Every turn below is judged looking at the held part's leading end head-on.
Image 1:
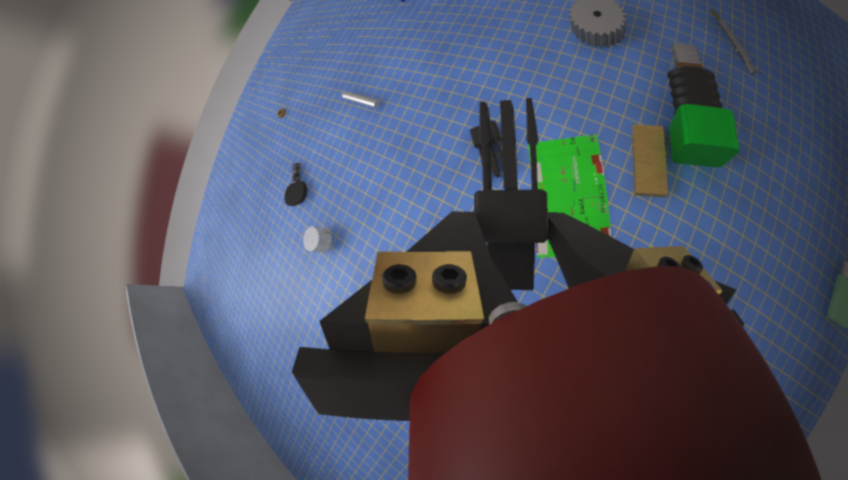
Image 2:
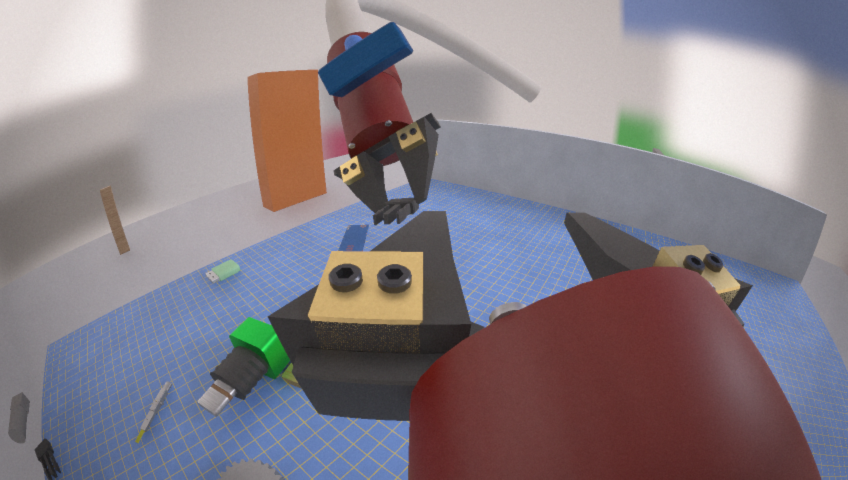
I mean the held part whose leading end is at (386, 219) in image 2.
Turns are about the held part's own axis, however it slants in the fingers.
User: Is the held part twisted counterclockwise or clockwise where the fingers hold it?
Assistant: clockwise
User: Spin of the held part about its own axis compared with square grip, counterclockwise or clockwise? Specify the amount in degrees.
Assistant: clockwise, 22°
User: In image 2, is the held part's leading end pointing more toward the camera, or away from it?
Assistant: toward
